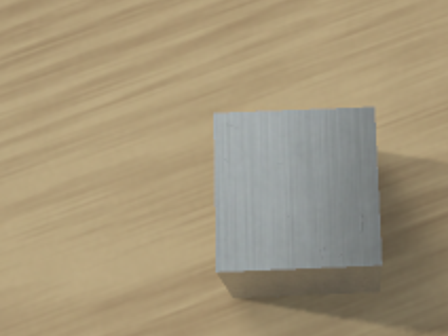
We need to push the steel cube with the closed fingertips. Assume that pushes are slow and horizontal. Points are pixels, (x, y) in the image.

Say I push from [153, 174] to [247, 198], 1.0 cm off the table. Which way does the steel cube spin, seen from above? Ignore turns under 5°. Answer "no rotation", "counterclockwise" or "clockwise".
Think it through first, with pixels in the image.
In the image, it goes mostly right.
The center of mass is at [300, 206]. Projected to the push's height, it's at [302, 213].
The push's line passes through the center of mass.
Pushing right, through the center of mass, slides it with almost no turn.
Answer: no rotation
